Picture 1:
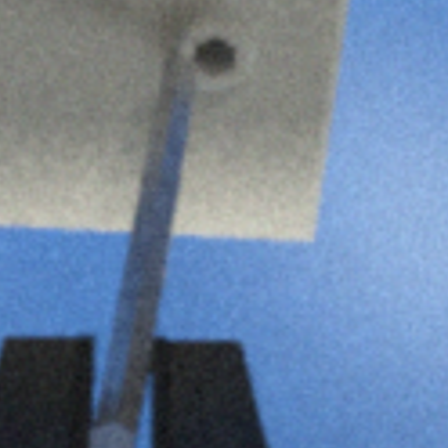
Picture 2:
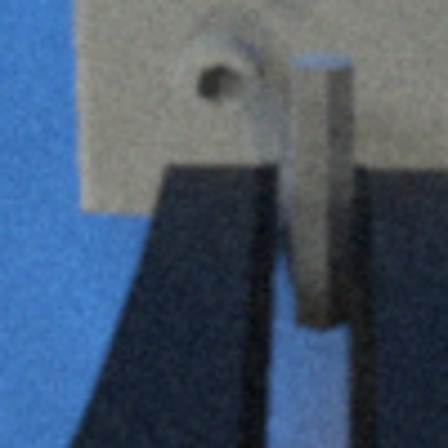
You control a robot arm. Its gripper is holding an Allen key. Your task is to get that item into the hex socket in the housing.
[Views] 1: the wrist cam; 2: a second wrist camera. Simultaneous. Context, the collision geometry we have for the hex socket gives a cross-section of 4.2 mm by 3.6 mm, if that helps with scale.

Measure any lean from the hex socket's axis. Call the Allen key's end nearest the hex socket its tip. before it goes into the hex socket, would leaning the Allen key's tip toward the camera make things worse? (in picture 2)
no
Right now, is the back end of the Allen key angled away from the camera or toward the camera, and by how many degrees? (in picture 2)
Toward the camera, 19 degrees
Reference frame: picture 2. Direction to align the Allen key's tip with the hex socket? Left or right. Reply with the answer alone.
left
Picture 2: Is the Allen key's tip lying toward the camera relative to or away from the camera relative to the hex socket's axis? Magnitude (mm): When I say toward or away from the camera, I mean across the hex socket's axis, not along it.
0.5 mm toward
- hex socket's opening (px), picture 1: (214, 57)
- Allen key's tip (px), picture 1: (181, 67)
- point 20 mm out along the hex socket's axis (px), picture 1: (227, 174)
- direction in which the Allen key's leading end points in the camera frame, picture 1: [0.15, -0.77, 0.62]
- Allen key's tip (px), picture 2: (255, 95)
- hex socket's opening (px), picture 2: (219, 84)
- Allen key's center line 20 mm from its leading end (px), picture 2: (285, 181)
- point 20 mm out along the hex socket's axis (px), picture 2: (202, 251)
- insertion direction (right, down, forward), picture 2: [0.01, -0.53, 0.85]
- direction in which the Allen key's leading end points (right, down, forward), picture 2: [-0.14, -0.23, 0.96]
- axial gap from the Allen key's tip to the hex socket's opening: 1.6 mm
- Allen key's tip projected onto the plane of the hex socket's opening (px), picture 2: (256, 82)
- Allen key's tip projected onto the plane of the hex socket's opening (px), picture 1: (181, 59)
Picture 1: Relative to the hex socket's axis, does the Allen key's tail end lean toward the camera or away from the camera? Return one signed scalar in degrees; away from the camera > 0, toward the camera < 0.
+18
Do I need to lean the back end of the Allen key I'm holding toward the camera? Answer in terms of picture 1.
Yes.
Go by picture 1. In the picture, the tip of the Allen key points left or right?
right
